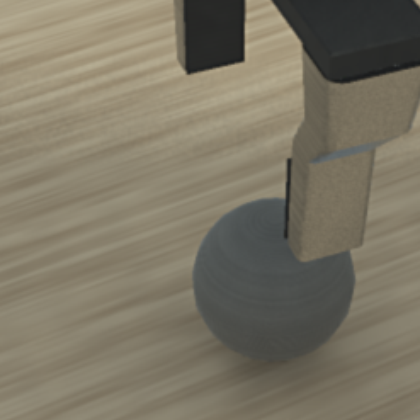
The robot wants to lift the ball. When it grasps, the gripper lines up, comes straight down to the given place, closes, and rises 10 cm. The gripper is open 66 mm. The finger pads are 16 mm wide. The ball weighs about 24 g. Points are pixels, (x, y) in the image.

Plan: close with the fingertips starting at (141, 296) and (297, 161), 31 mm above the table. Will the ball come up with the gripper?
No.
